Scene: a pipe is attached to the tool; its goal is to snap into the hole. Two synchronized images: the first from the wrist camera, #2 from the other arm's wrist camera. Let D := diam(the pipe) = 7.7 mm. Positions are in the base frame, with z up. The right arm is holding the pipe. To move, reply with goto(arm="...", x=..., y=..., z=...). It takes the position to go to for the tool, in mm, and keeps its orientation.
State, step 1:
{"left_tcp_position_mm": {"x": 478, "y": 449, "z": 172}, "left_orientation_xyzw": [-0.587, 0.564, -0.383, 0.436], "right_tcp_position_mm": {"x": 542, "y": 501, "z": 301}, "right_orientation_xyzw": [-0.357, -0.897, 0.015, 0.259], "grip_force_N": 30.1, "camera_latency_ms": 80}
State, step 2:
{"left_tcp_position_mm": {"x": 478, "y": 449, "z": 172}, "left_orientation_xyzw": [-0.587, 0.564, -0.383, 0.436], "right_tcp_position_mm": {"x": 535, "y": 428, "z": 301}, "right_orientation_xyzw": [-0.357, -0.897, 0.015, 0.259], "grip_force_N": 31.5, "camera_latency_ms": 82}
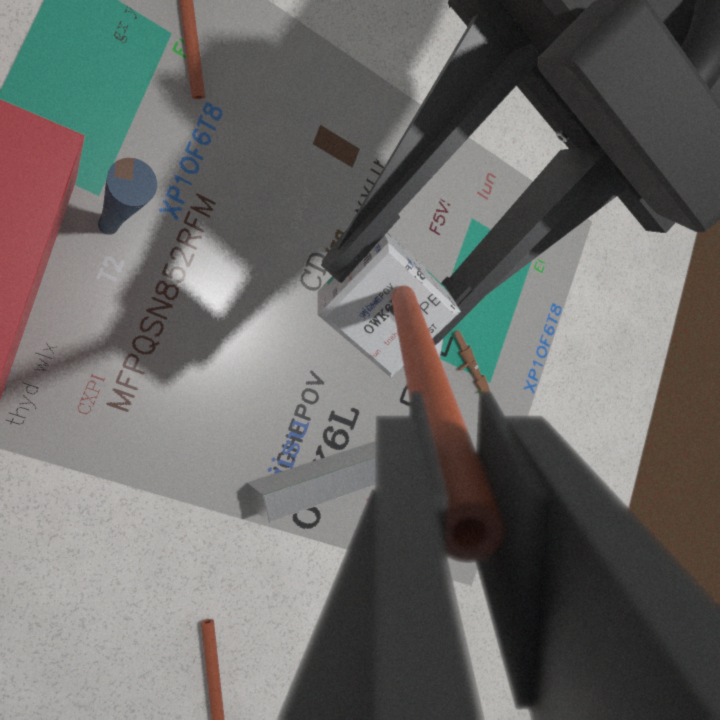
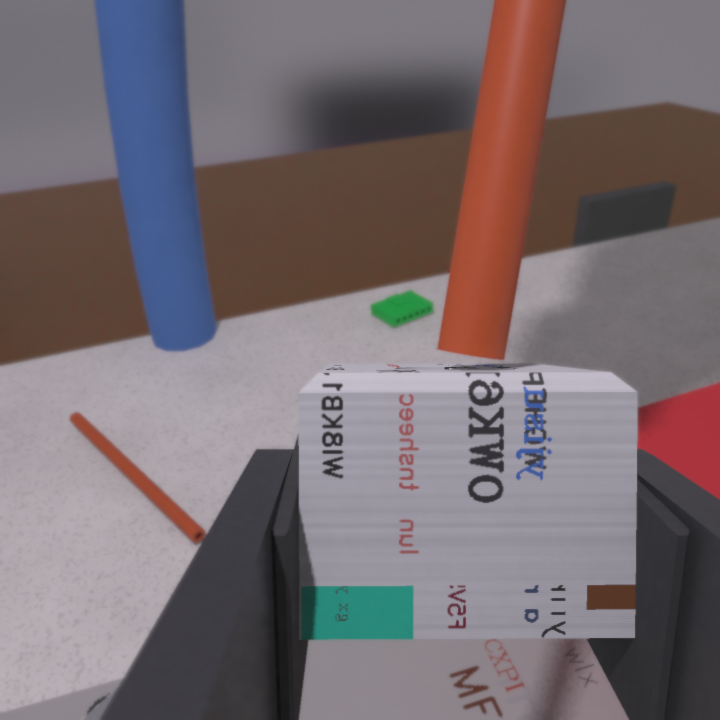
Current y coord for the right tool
428
